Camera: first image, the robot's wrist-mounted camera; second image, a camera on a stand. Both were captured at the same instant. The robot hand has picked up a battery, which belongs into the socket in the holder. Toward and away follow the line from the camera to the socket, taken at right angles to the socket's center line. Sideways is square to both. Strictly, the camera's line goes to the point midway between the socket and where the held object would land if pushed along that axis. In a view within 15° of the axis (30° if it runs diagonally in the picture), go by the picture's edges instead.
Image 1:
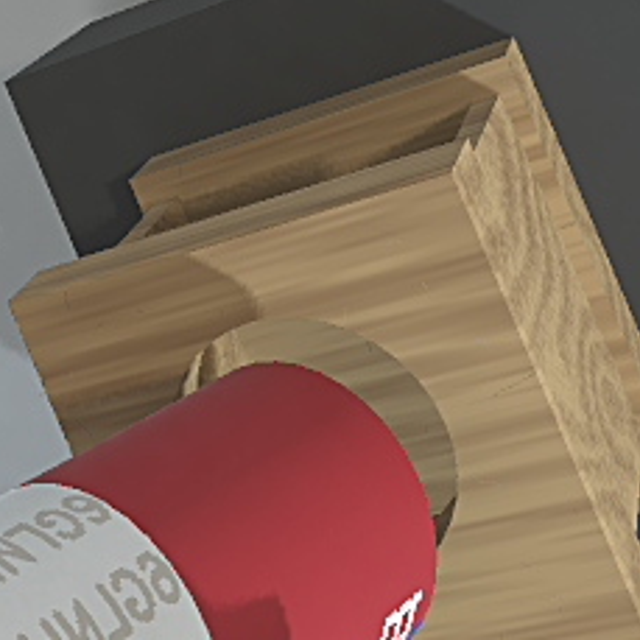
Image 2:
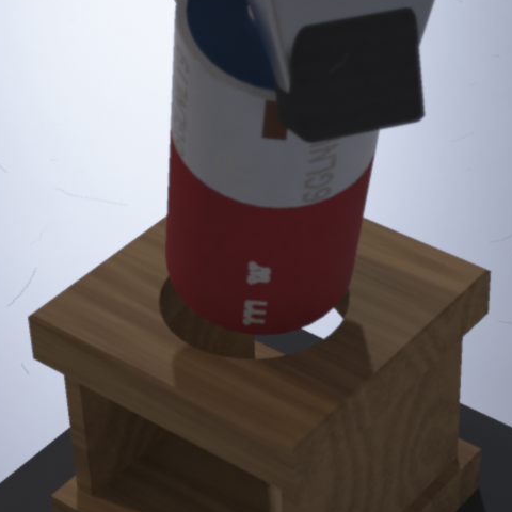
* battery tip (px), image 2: (259, 256)
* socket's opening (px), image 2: (254, 297)
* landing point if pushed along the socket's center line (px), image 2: (261, 289)
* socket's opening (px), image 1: (309, 457)
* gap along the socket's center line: 5.8 mm
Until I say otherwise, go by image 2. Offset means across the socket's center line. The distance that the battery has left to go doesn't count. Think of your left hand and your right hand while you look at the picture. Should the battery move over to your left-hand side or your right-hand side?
It should move over to the left-hand side.
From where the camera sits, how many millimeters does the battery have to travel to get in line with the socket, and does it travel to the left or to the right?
1.0 mm, to the left
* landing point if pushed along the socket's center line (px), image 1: (320, 475)
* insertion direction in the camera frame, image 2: [0.01, 0.81, 0.58]
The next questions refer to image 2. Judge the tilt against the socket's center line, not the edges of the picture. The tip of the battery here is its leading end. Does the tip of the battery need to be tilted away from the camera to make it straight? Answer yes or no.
no
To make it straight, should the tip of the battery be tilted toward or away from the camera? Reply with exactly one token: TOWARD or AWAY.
TOWARD
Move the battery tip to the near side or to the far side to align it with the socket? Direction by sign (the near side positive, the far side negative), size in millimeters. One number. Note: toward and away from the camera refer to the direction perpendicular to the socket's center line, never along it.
1.6
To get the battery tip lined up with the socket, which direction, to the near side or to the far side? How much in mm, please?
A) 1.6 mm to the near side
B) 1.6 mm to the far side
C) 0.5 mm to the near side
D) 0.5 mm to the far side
A
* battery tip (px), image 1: (304, 510)
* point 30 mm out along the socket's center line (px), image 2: (247, 115)
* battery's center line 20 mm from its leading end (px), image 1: (163, 609)
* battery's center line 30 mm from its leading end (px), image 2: (275, 120)
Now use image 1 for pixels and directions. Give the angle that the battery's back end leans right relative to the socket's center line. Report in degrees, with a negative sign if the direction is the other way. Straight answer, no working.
-19
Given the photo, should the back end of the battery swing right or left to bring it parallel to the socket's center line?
right
